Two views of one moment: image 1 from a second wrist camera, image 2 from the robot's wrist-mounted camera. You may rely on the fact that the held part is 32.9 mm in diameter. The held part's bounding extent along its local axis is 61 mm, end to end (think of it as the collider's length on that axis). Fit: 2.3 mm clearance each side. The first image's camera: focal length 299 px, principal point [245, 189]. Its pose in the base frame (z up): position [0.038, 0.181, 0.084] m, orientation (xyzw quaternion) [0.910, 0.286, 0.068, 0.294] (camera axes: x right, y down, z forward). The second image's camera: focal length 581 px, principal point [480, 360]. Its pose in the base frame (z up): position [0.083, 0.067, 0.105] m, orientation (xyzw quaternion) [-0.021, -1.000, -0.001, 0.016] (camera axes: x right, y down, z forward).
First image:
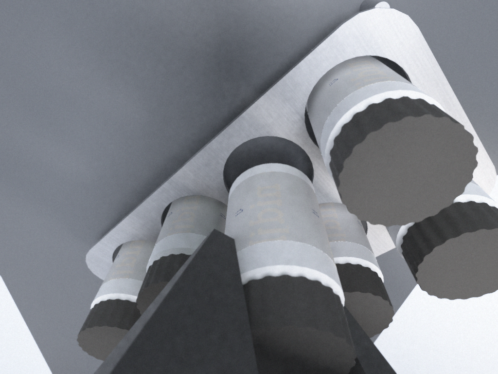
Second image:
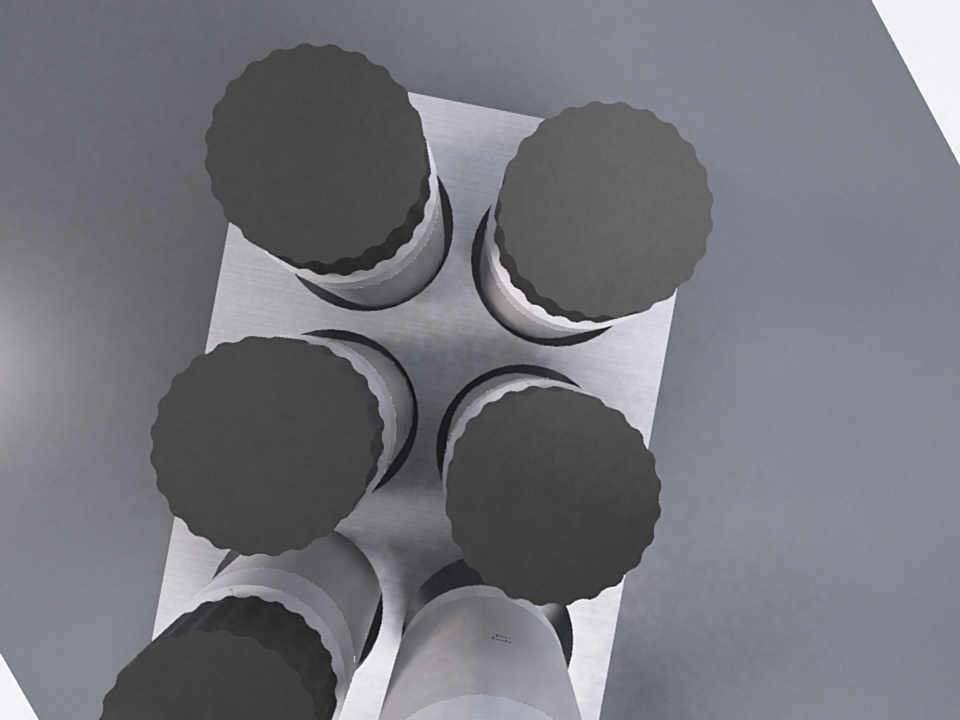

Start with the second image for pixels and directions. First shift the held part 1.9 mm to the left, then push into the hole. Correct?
No. That move goes the wrong way. Move the held part 1.9 mm to the right. Then push it straight in.

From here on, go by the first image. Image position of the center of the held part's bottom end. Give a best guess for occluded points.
[271, 196]

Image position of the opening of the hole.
[268, 177]

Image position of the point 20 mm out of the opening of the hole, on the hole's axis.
[268, 207]

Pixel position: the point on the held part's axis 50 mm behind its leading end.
[281, 317]

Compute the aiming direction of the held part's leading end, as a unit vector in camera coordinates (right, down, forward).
[0.02, -0.59, 0.81]

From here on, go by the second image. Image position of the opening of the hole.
[487, 640]

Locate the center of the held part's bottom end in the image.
[480, 664]

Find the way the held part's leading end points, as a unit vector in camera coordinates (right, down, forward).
[0.00, 0.00, 1.00]

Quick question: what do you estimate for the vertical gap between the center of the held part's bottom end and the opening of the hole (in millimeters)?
11.0 mm

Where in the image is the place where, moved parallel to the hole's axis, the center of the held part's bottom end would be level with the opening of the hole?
[478, 637]

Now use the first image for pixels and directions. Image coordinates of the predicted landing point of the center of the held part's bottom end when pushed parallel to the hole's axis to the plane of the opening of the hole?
[270, 181]

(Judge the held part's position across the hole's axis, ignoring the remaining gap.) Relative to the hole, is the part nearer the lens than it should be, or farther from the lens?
Farther

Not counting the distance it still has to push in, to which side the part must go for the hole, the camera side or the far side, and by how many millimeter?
To the camera side, 1.9 mm.

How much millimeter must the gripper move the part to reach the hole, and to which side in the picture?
1.0 mm to the left

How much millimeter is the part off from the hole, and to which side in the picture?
1.0 mm to the right
